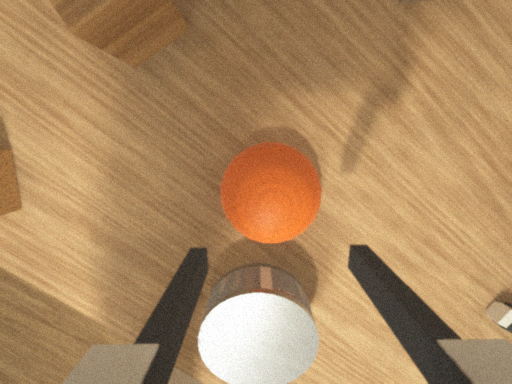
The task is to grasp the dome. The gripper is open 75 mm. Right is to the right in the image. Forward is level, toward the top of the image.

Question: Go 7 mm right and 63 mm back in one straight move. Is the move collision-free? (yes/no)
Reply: yes
